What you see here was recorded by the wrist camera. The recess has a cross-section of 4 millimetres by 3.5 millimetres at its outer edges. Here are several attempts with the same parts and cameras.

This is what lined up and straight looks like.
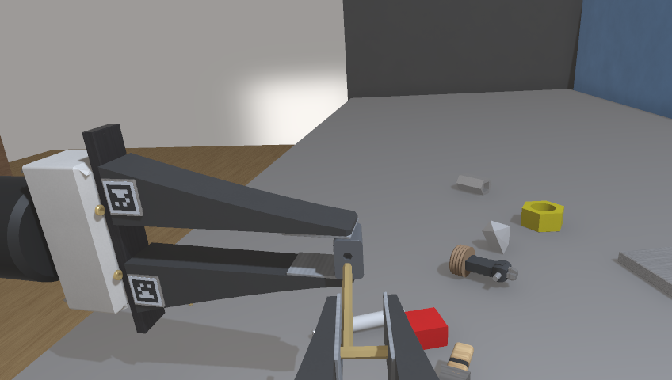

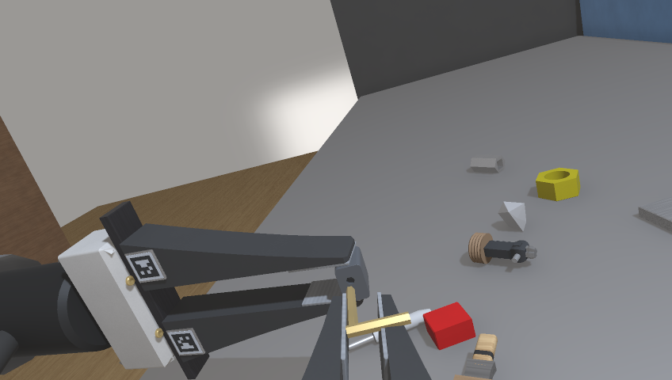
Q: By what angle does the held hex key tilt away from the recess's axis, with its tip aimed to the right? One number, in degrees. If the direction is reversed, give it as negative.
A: -1

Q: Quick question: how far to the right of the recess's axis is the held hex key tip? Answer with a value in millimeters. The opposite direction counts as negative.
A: -0.1
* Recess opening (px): (350,280)
